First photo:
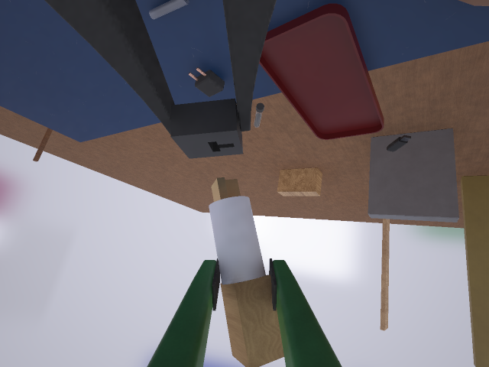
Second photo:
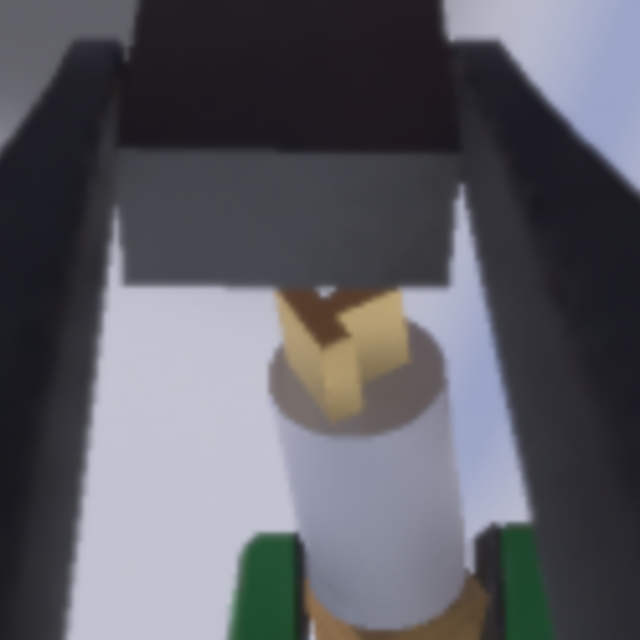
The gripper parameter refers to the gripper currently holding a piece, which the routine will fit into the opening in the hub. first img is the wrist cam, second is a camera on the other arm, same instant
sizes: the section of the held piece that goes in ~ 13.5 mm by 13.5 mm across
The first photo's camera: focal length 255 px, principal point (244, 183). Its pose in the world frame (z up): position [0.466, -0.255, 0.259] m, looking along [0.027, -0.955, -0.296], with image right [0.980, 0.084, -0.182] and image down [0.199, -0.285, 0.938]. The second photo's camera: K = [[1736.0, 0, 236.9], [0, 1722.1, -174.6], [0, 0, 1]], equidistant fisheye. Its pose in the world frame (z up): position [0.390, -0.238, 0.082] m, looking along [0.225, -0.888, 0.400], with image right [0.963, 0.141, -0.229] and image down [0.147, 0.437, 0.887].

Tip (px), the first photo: (225, 181)
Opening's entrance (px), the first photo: (222, 146)
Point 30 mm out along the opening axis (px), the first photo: (223, 195)
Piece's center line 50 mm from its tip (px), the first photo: (242, 270)
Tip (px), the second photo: (344, 299)
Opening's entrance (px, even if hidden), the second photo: (345, 187)
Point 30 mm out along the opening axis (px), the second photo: (338, 367)
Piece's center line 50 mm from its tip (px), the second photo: (384, 547)
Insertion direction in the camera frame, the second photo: [-0.01, -0.89, -0.45]
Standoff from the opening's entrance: 20.6 mm
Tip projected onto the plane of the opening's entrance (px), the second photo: (349, 172)
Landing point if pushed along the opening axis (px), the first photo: (223, 148)
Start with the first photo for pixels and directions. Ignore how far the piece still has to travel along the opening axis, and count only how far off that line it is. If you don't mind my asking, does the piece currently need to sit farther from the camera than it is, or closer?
closer
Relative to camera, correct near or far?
Near
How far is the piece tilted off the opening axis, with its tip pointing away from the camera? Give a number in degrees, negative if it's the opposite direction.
1
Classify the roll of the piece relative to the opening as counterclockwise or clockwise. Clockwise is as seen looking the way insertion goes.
Clockwise
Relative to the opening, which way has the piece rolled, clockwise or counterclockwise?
Clockwise
